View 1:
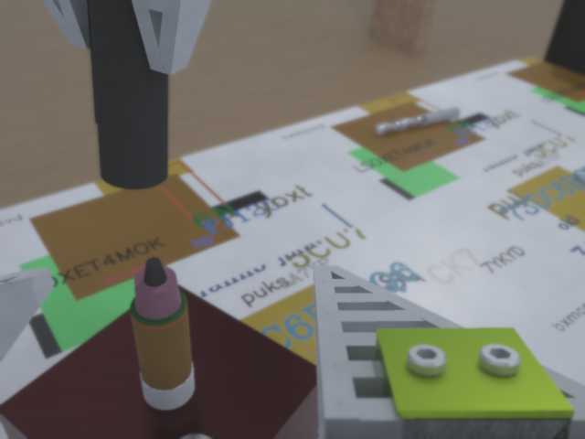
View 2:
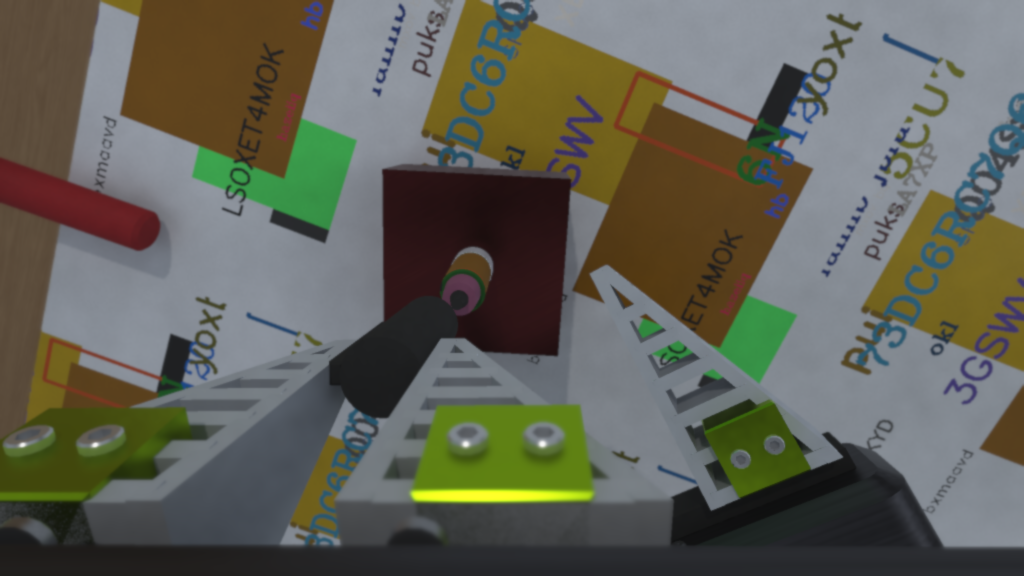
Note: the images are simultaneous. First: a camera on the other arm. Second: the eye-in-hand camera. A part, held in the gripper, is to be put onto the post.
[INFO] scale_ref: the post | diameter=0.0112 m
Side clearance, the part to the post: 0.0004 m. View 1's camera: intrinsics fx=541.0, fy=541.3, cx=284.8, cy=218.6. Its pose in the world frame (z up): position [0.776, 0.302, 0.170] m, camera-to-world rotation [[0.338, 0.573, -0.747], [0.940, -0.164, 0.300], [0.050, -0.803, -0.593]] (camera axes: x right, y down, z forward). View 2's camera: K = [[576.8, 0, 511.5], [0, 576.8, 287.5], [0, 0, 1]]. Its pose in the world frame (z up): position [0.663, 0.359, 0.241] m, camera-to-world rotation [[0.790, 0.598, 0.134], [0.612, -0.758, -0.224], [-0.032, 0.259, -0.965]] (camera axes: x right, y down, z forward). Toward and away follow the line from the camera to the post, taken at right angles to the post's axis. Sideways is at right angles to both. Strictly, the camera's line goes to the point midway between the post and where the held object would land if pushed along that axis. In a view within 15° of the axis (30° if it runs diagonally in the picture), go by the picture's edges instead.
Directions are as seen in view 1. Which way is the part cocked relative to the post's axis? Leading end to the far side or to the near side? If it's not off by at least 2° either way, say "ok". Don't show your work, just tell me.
Near side

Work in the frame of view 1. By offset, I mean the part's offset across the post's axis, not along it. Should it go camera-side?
Yes.

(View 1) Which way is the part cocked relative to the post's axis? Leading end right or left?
Left

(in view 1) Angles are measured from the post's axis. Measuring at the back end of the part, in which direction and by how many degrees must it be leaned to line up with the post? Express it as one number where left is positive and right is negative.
+5.2°
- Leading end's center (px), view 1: (134, 175)
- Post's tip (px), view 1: (153, 261)
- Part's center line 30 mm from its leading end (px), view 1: (130, 32)
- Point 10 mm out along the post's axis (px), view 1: (149, 228)
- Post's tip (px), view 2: (456, 304)
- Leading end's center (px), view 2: (429, 324)
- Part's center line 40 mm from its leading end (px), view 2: (389, 368)
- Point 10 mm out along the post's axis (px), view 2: (452, 315)
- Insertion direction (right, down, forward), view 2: [0.03, -0.26, 0.97]
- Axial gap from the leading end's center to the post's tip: 21.8 mm
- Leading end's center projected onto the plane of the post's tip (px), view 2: (442, 299)
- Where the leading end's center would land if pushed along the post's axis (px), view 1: (145, 251)

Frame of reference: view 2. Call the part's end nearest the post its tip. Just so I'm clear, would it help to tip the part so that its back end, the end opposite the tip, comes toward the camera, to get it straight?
No

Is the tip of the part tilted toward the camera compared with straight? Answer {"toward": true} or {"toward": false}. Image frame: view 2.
{"toward": false}
